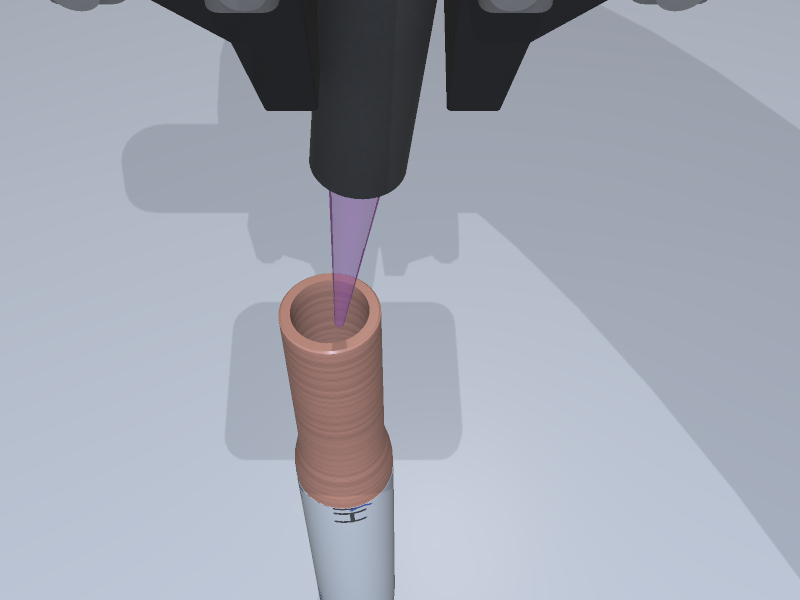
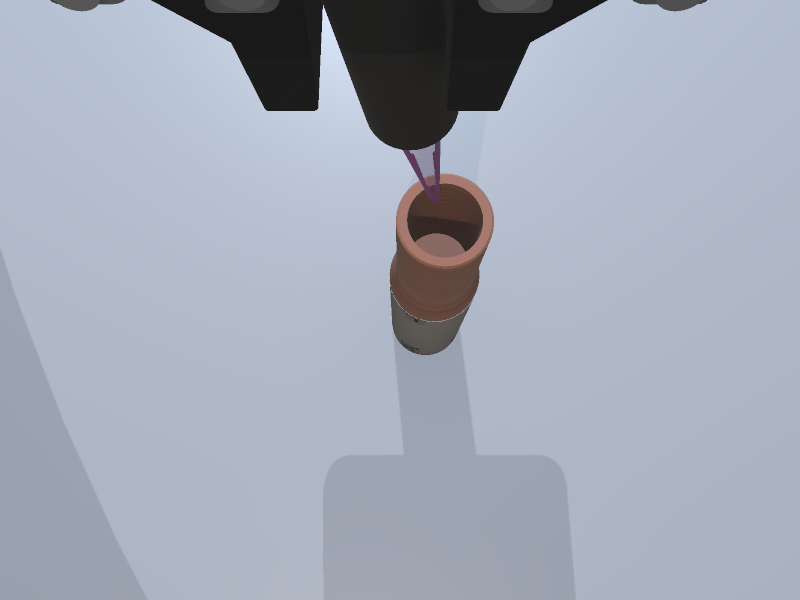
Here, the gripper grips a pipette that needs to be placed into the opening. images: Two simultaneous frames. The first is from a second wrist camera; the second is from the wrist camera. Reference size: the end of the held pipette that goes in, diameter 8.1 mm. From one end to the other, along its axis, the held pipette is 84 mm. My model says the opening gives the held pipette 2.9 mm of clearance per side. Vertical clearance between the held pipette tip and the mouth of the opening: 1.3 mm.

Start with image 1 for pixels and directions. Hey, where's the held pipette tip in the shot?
[339, 323]
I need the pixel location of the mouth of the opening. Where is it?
[329, 310]
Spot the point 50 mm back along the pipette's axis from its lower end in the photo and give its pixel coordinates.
[365, 102]
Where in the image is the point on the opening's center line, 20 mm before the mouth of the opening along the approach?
[322, 232]
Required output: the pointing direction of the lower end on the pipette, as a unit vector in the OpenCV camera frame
[-0.12, 0.57, 0.81]
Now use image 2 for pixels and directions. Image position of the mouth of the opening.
[445, 220]
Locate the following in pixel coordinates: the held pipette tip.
[434, 198]
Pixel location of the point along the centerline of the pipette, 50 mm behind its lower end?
[402, 69]
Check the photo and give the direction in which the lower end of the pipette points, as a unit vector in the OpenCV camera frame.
[0.12, 0.22, 0.97]
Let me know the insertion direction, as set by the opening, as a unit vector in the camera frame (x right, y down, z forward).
[0.00, 0.17, 0.99]
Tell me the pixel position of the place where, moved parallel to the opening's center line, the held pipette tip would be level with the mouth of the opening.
[434, 200]
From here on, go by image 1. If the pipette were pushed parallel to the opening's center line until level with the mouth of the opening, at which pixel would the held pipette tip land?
[339, 327]
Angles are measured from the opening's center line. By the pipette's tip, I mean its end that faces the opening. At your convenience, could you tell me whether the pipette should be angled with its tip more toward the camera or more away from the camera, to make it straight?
Toward
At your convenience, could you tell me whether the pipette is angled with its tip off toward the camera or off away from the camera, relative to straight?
Away
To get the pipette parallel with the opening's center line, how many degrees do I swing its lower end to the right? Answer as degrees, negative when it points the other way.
6.4
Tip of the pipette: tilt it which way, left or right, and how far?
6.4° to the right
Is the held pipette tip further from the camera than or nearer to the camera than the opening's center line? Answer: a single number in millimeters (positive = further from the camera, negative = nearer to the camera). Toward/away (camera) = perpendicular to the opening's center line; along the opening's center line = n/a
-3.8
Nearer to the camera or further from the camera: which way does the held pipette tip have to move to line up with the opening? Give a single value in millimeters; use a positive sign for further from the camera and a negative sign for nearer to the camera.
3.8
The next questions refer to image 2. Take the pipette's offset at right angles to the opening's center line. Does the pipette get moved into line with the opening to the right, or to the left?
right
